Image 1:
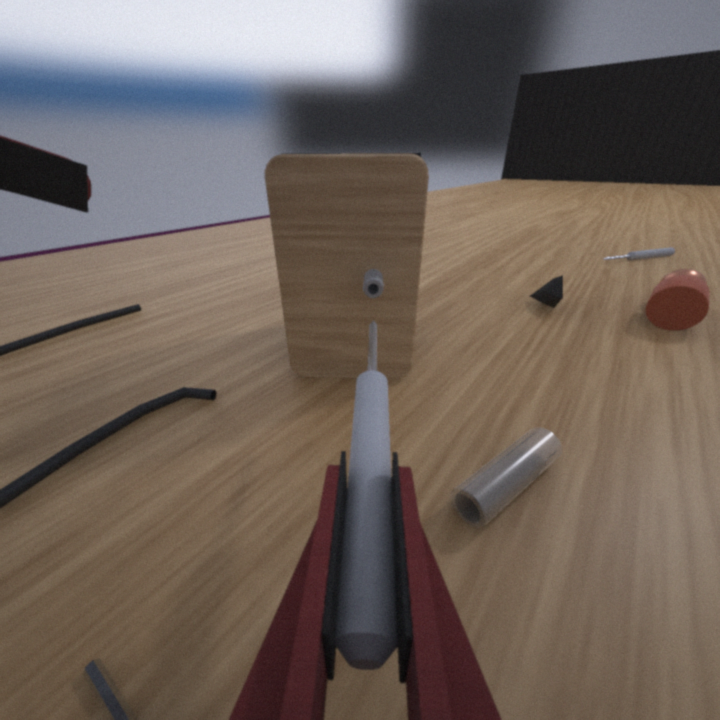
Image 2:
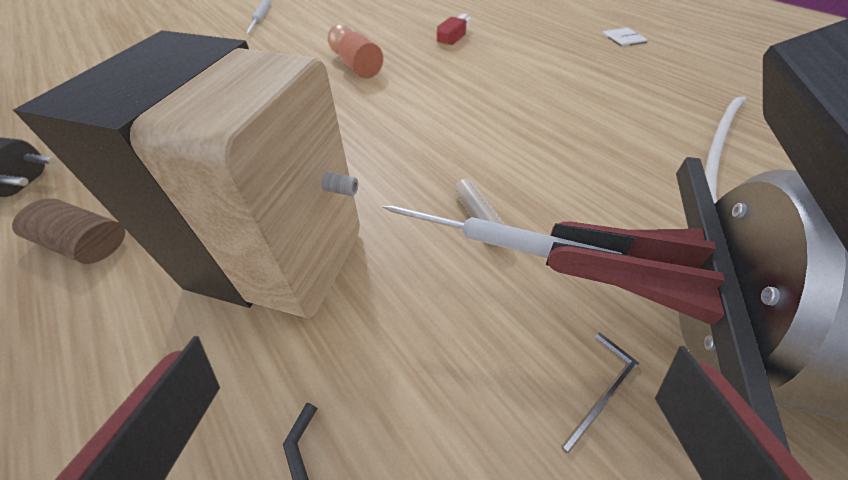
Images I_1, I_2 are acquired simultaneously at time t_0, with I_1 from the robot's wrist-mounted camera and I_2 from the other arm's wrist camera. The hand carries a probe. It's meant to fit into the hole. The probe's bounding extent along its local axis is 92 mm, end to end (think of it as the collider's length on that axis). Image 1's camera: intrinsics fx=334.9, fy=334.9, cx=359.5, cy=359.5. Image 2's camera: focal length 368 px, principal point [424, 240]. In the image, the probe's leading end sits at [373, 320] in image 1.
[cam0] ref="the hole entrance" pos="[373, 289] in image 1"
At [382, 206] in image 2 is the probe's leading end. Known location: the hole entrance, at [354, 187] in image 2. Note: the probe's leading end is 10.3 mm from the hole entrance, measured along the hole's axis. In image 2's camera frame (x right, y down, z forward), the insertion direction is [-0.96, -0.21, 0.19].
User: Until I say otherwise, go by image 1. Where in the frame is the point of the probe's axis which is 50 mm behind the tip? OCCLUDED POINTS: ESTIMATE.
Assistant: [371, 423]

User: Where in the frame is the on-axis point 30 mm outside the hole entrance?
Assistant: [372, 324]

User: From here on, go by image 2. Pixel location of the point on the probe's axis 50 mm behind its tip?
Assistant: [507, 237]

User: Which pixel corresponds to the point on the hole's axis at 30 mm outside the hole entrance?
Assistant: [429, 201]

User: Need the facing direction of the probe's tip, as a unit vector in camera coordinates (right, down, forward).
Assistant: [-0.96, -0.24, 0.16]

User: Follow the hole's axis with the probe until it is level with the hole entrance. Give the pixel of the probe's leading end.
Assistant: [358, 201]

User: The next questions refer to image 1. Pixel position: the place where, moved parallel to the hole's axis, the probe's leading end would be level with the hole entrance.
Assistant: [373, 309]

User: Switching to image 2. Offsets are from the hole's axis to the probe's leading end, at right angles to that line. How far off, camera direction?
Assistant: 6 mm too far from the camera.

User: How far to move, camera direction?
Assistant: 6 mm toward the camera.

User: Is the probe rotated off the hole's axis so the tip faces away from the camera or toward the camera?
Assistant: toward

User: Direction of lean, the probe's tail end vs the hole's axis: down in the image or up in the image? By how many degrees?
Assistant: down, 2°

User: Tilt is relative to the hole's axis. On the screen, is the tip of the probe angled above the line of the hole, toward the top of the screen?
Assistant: Yes

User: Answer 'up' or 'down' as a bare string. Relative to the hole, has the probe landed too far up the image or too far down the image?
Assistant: down

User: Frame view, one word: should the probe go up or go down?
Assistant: up

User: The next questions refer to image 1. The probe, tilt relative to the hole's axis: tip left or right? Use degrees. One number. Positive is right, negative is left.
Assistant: 0
